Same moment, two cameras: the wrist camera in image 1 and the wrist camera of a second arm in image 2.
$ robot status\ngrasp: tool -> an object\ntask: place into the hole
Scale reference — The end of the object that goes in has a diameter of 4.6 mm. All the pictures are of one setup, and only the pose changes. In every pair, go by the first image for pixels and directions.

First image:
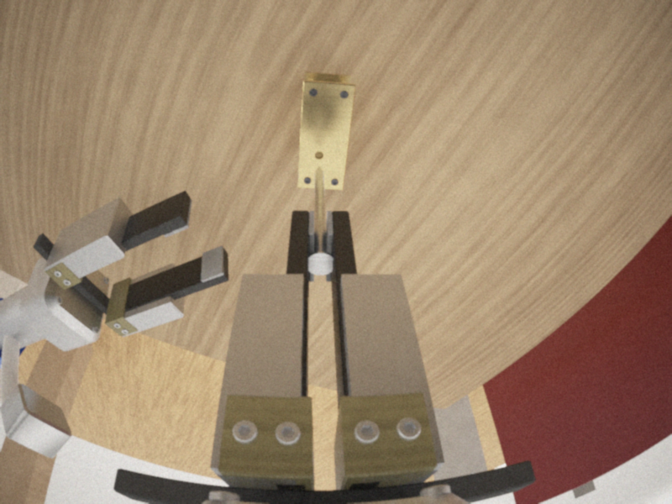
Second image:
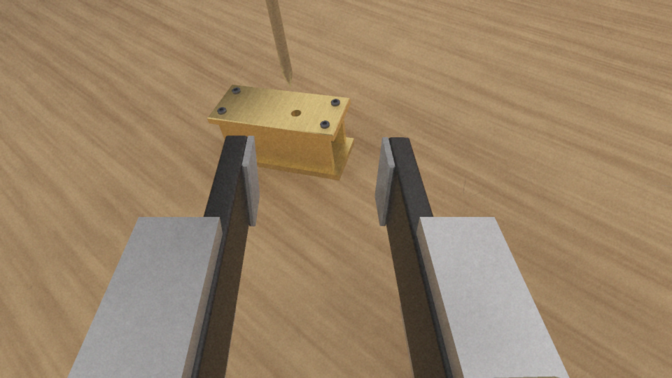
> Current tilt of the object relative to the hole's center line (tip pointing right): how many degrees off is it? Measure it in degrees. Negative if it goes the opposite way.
0

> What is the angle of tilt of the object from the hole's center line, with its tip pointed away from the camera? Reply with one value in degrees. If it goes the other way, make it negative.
0
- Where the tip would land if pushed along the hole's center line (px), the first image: [319, 155]

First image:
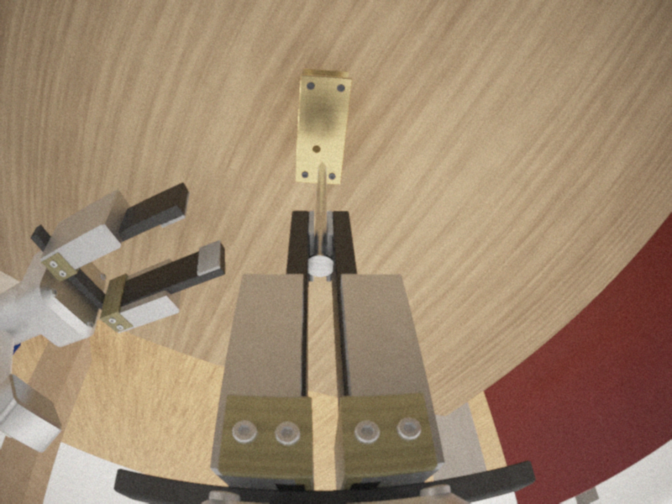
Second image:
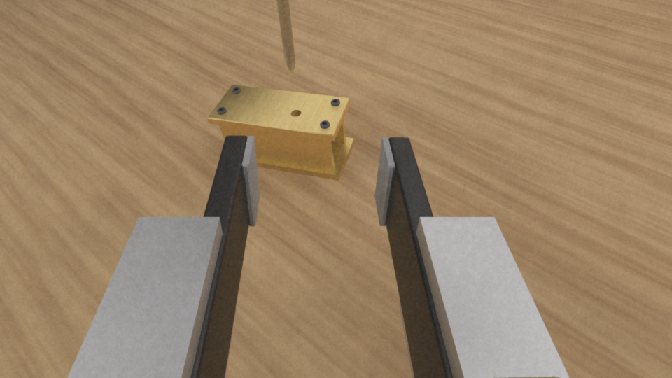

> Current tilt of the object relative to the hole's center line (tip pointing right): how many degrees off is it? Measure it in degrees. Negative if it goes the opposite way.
+2

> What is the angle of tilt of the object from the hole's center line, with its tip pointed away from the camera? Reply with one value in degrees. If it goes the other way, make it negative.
-5
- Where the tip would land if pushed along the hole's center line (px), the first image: [322, 149]

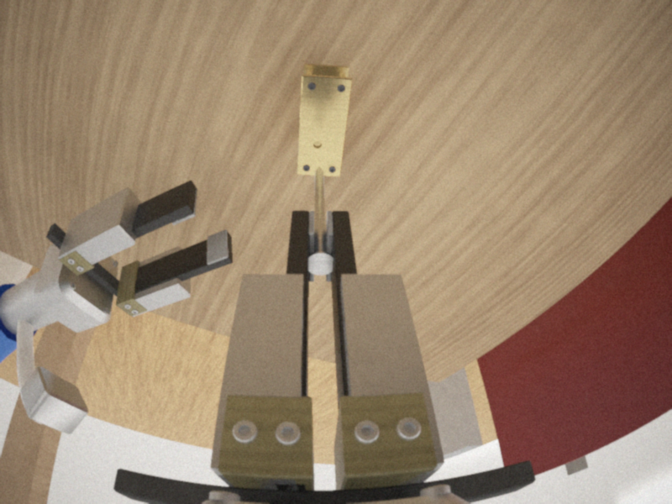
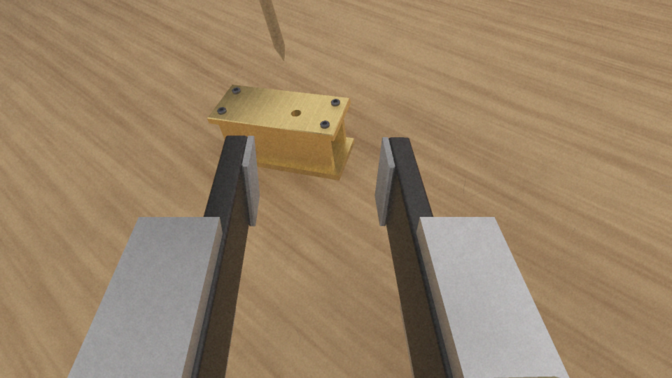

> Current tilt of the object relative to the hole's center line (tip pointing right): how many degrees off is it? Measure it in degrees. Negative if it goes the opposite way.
0

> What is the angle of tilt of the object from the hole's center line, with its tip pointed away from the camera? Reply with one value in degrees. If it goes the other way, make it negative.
+5
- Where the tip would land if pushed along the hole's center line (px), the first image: [319, 143]

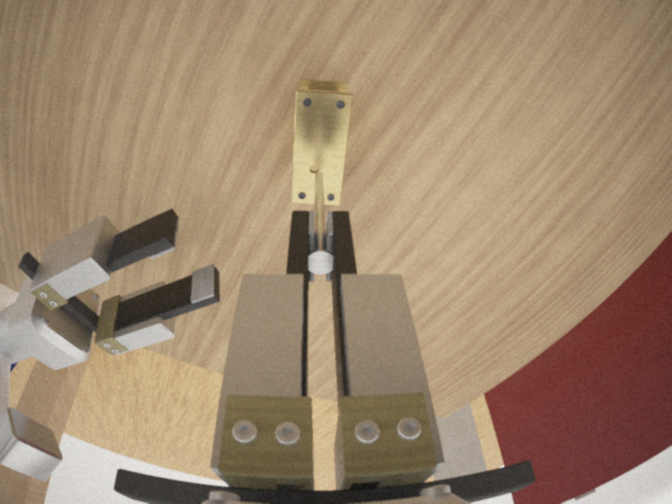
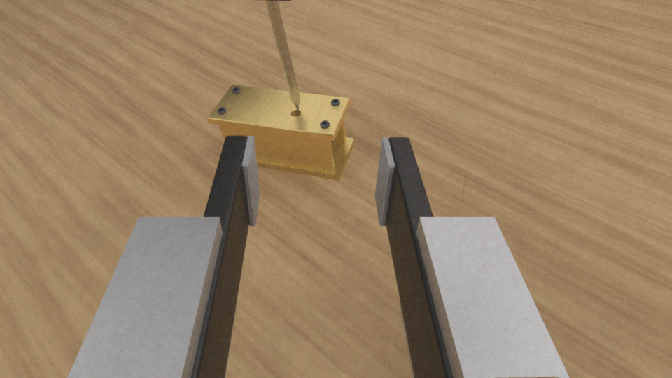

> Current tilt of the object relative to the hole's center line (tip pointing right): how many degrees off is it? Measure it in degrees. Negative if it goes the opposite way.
0

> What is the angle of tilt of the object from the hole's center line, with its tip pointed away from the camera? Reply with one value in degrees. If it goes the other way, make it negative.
+2
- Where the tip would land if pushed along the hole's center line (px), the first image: [318, 169]

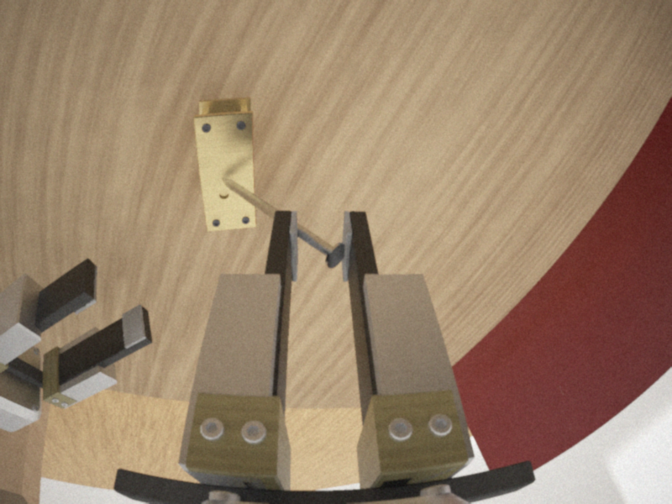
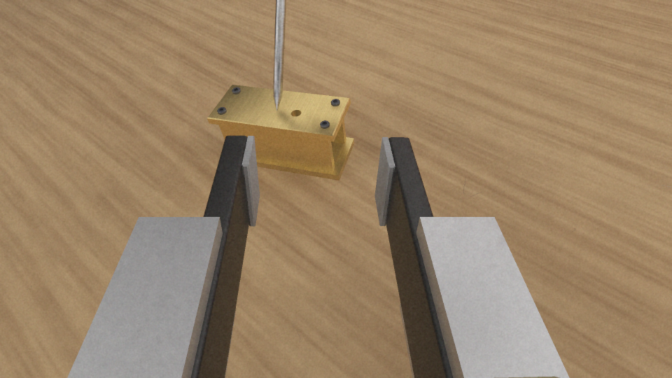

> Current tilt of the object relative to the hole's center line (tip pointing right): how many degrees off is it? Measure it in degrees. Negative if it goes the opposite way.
-32
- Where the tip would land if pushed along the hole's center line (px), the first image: [222, 178]

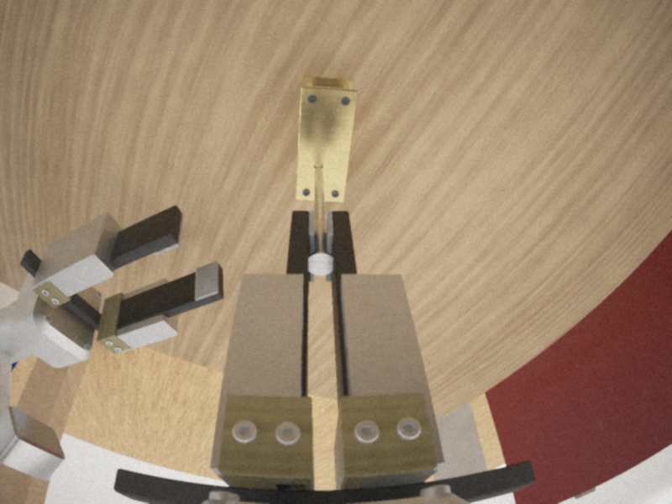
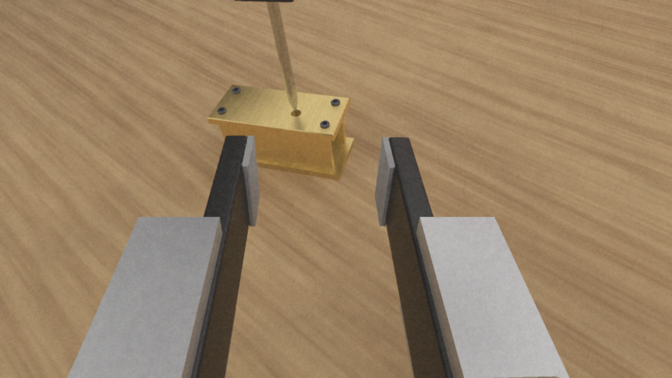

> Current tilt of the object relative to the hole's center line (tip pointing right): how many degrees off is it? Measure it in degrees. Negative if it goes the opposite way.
0

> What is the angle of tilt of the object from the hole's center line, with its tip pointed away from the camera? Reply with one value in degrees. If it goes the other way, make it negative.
0
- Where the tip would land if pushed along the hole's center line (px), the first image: [318, 165]
